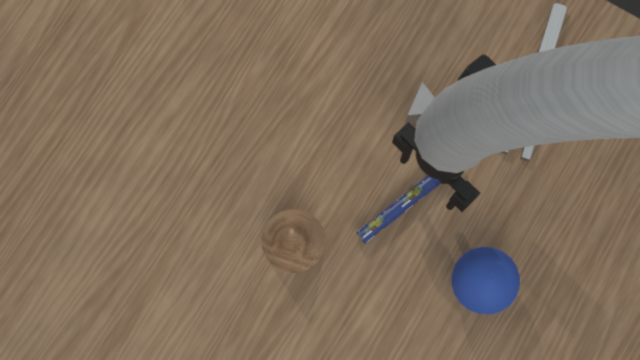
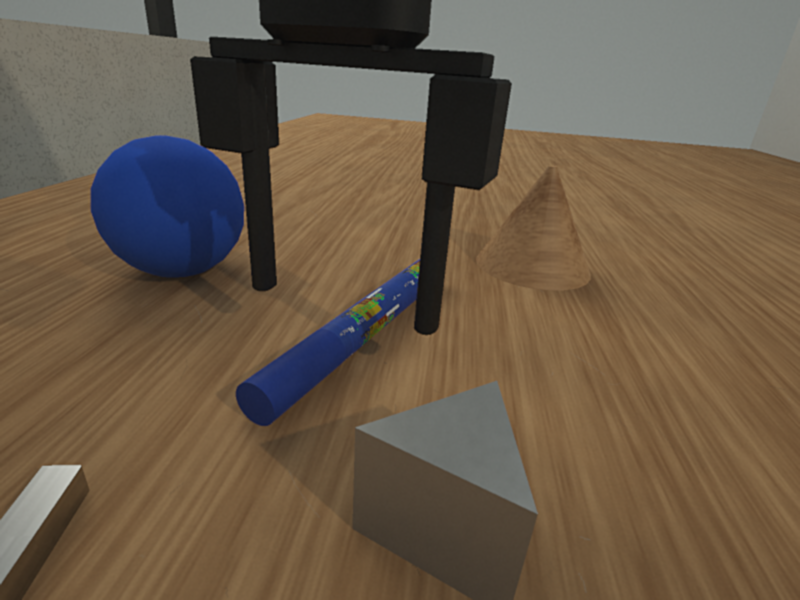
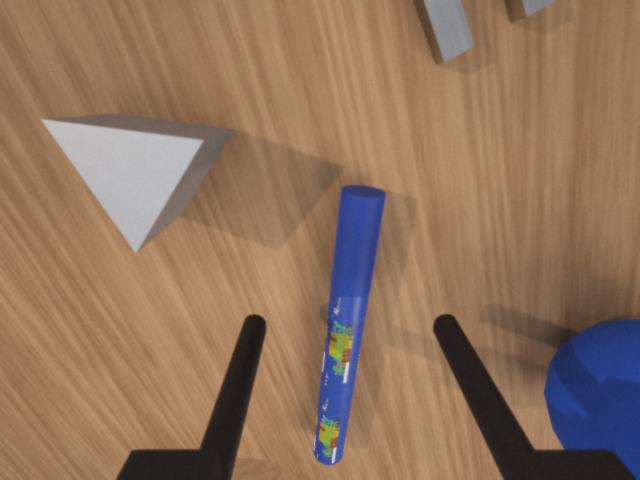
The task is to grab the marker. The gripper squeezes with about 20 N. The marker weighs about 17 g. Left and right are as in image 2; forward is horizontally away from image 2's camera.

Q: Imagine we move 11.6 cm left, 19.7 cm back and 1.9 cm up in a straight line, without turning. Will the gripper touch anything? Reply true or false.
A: false
